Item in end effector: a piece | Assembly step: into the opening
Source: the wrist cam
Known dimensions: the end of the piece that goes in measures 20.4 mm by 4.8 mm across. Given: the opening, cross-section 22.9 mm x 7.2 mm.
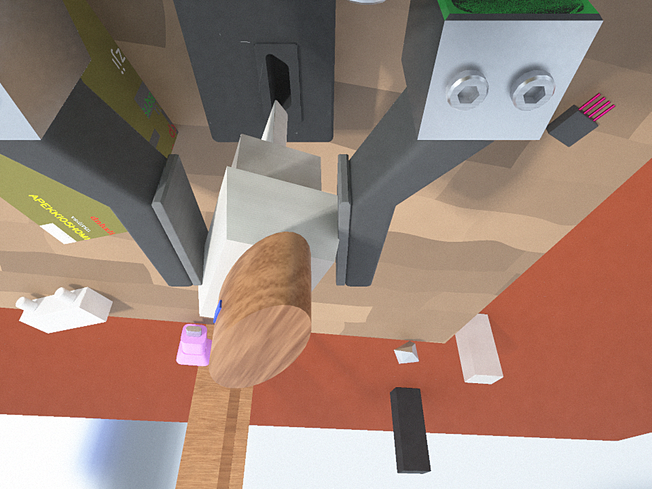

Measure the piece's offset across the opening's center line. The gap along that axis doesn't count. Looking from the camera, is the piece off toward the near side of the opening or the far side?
Near side
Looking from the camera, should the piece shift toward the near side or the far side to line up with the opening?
Far side
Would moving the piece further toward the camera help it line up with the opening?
No
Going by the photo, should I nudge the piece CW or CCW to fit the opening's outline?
Nudge it 22° CCW.
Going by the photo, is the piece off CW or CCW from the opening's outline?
It's off 22° CW.
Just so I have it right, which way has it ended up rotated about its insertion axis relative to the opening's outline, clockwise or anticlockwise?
Clockwise
